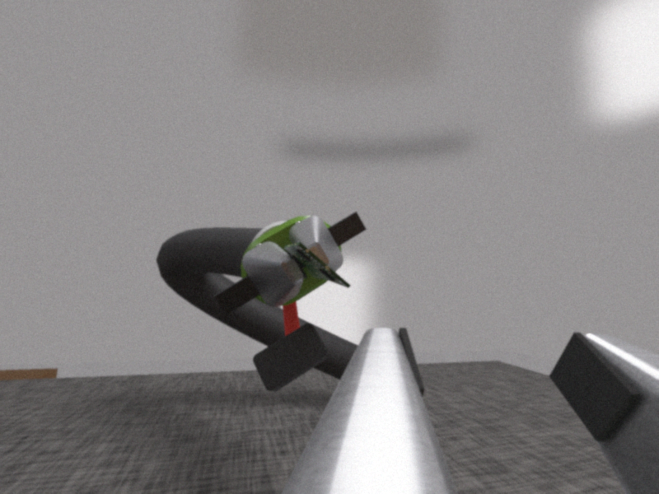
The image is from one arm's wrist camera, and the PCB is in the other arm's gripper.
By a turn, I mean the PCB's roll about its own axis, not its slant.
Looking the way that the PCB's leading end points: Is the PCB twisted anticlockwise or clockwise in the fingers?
Clockwise
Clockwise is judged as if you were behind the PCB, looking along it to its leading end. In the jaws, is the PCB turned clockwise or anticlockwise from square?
Clockwise
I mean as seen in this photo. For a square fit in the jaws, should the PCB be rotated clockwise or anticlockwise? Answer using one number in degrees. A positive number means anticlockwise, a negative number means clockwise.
-19
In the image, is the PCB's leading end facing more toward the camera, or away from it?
Toward
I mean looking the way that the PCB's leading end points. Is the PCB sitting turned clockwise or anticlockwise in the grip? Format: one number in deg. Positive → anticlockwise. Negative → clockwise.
-19
